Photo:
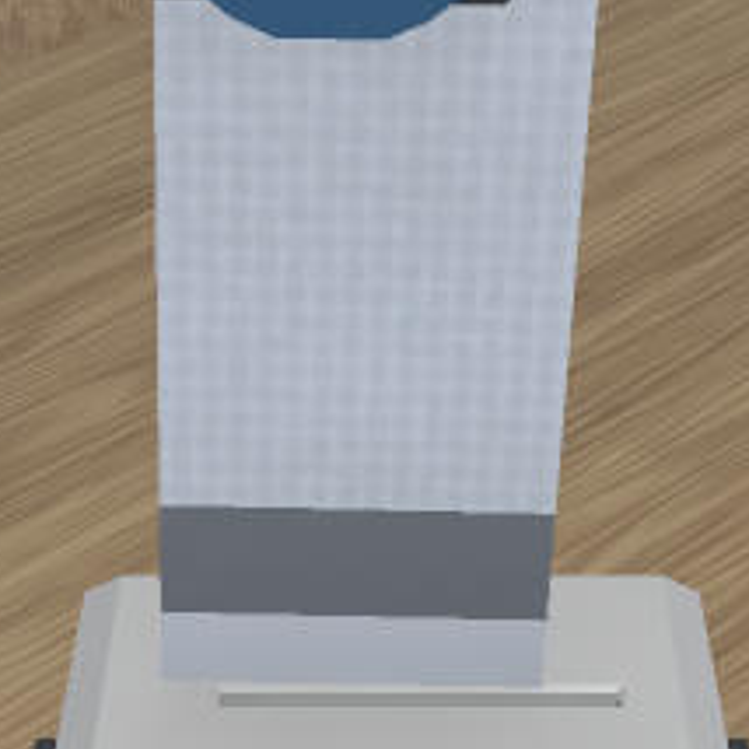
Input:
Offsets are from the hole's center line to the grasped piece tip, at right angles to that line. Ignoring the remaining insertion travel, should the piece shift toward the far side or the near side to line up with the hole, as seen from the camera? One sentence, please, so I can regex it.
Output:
It should shift toward the near side.
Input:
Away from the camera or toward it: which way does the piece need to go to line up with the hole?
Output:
toward
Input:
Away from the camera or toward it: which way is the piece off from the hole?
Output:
away
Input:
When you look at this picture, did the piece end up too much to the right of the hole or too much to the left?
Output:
left
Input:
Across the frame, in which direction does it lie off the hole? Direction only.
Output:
left
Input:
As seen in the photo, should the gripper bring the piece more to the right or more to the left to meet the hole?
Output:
It should bring it more to the right.
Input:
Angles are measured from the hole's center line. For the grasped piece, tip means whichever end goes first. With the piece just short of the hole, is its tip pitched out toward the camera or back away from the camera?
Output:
Back away from the camera
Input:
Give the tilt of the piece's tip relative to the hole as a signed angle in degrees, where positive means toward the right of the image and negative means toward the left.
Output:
-2°
